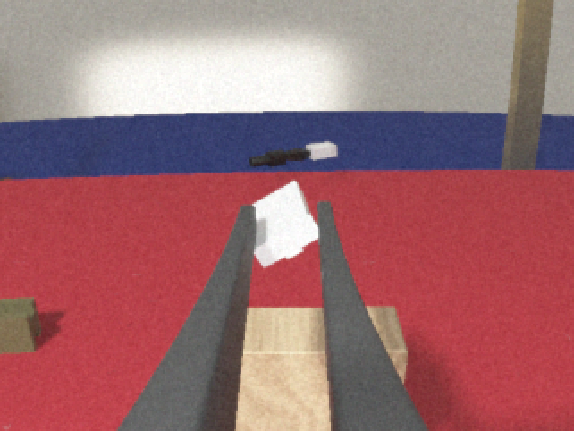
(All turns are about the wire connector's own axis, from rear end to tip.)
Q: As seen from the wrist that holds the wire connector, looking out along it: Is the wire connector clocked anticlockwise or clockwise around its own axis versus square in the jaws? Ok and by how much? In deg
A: Anticlockwise, 26 degrees

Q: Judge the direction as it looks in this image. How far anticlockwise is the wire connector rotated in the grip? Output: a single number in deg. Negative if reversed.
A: +26

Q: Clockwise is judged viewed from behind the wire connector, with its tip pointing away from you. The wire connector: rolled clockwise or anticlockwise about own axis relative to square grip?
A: Anticlockwise

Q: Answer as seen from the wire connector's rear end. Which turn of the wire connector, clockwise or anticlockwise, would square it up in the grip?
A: Clockwise
